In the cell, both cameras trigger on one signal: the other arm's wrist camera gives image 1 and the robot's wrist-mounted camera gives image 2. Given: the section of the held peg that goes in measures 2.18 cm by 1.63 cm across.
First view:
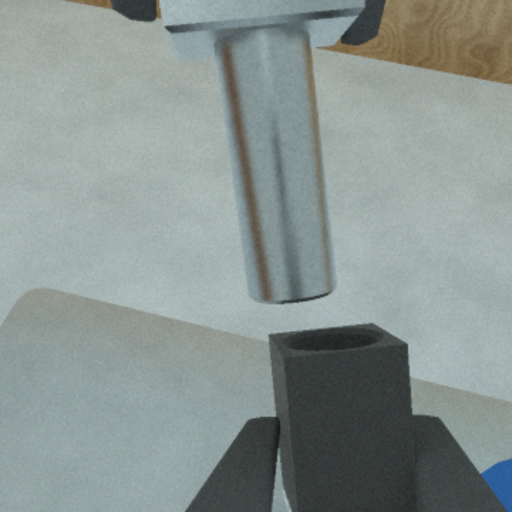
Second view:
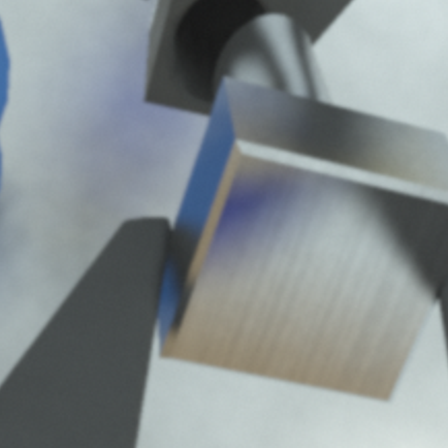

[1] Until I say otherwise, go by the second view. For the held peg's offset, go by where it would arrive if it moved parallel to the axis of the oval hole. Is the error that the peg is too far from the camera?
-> Yes
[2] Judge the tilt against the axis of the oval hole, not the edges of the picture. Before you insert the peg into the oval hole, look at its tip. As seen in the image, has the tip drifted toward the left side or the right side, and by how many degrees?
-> The left side, 2.9 degrees
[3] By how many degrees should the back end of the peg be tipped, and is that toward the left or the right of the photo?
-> 2.9°, toward the left.
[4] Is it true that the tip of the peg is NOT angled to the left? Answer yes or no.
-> no
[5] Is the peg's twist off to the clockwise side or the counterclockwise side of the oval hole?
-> clockwise
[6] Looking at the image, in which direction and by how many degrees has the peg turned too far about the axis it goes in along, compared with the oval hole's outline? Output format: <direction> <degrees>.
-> clockwise 2.6
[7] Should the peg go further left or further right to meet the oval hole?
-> left
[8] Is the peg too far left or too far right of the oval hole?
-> right
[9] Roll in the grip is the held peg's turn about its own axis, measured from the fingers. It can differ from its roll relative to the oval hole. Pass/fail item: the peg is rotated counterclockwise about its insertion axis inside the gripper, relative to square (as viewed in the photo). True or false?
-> False
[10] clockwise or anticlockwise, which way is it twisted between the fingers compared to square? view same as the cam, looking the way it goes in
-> clockwise
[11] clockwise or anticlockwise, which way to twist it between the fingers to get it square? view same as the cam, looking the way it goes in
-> anticlockwise
